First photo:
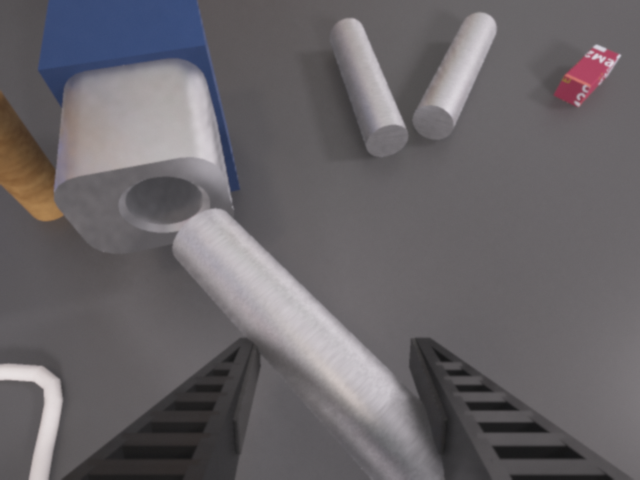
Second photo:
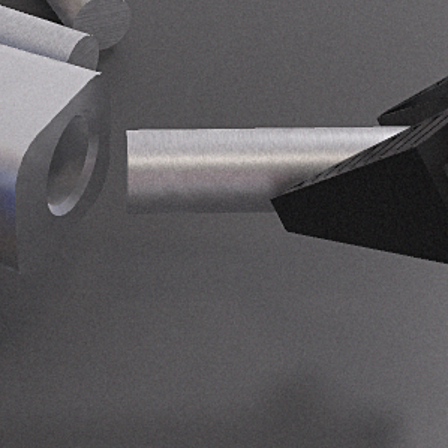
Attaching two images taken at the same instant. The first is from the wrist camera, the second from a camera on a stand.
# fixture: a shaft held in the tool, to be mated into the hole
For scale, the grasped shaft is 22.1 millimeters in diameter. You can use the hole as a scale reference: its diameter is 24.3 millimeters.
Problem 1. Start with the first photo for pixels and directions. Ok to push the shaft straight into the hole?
Not yet. Tilt the shaft's back end 28° left and 6° away from the camera, pivoting on its tip. Shift the shaft 10.4 mm left and 3.8 mm towards the camera. Then push it straight in.
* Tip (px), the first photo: (202, 236)
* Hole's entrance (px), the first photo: (166, 206)
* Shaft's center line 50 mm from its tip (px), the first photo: (304, 343)
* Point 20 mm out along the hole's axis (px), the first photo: (170, 257)
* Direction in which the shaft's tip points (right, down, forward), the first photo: [-0.69, -0.61, 0.40]
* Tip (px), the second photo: (126, 172)
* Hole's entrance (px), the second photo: (73, 162)
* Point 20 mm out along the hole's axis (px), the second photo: (143, 184)
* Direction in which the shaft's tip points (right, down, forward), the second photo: [-1.00, 0.01, -0.05]
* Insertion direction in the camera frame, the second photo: [-0.90, -0.26, 0.35]
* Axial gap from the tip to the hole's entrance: 10.5 mm
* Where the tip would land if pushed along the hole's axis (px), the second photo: (91, 161)
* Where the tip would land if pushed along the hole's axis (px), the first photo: (199, 211)

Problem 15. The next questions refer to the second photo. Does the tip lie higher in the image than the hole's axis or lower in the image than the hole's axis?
Higher

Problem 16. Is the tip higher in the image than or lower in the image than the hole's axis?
Higher
